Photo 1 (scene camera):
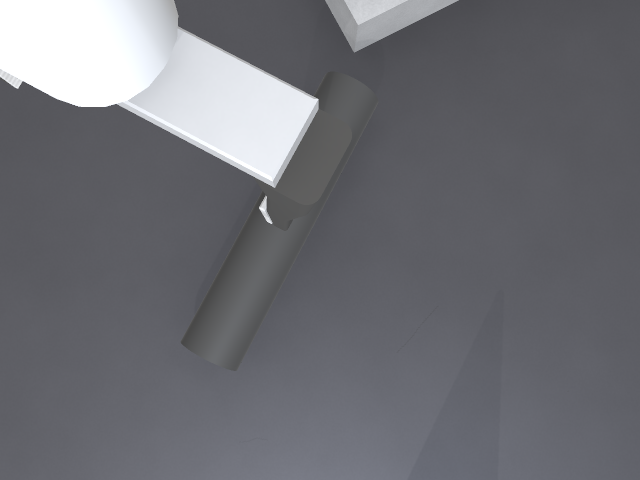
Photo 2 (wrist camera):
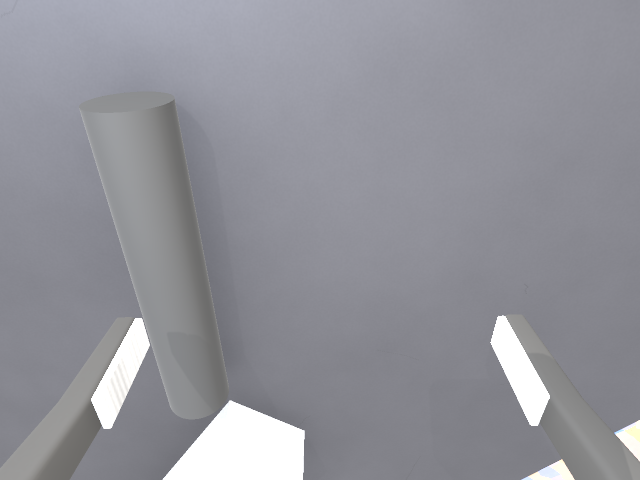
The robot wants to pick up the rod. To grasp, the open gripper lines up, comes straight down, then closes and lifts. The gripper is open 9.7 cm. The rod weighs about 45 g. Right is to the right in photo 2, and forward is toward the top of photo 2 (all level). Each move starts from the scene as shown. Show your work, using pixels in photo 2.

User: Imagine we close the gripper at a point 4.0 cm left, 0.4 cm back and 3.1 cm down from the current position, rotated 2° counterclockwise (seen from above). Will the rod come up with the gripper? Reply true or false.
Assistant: Open fingertips: [65, 283] and [343, 271]
Their height above the table: 0.7 cm
Way in: clear.
The fingers overlap it by 1.7 cm from their tips.
Width at the pads: 2.3 cm
Once gripped, the pads press on it head-on.
Weight: about 45 g
Center of mass: [171, 278], 0.4 cm horizontally from the middle of where it's gripped
The pads can hold that.
Answer: true

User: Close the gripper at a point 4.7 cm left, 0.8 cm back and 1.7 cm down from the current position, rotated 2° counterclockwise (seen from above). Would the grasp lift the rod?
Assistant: Open fingertips: [28, 316] and [325, 304]
Their height above the table: 2.0 cm
Way in: clear.
The fingers overlap it by 0.3 cm from their tips.
They meet a corner or a slope.
That's too steep for friction to hold.
Answer: No

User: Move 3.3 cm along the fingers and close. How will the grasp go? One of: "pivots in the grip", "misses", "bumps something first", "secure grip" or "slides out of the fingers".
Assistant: Open fingertips: [179, 264] and [459, 262]
Their height above the table: 0.5 cm
Way in: a finger hits the rod at [156, 285].
Answer: bumps something first
